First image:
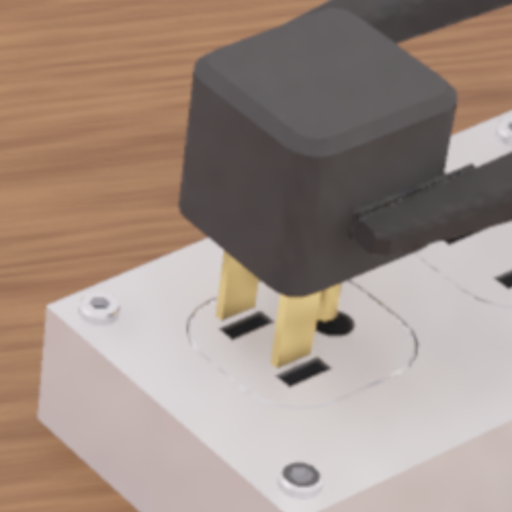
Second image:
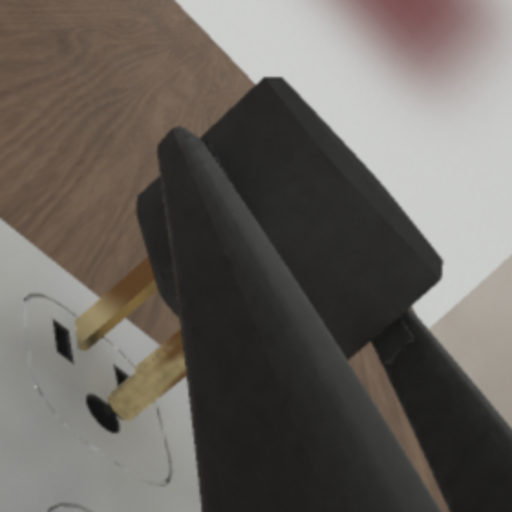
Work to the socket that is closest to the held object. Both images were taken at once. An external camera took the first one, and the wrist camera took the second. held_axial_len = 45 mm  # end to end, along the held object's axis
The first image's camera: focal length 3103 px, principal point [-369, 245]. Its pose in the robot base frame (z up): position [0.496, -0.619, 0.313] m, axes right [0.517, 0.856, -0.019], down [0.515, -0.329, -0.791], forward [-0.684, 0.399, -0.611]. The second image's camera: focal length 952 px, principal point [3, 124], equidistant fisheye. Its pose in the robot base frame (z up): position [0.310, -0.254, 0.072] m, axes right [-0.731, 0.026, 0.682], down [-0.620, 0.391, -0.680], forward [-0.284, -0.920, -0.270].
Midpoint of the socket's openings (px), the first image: [301, 336]
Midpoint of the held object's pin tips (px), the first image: [290, 325]
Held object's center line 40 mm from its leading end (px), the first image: [321, 102]
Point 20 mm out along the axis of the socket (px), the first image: [317, 228]
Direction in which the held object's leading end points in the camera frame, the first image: [0.02, 0.79, 0.61]
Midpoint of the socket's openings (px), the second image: [98, 386]
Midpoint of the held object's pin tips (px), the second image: [112, 383]
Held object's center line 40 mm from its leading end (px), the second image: [332, 192]
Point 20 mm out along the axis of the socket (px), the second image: [206, 295]
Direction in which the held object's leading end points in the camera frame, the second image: [-0.68, 0.68, 0.27]
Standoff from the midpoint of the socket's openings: 1.3 mm
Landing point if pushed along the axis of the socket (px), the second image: [106, 388]
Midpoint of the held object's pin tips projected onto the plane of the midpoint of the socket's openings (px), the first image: [289, 332]
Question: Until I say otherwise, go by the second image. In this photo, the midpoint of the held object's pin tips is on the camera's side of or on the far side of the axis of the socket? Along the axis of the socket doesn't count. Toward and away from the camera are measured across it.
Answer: Far side
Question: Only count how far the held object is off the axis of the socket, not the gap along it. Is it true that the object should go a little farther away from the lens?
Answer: No
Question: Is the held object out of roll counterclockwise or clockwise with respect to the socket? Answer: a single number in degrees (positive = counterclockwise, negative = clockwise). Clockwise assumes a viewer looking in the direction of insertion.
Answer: -1.2
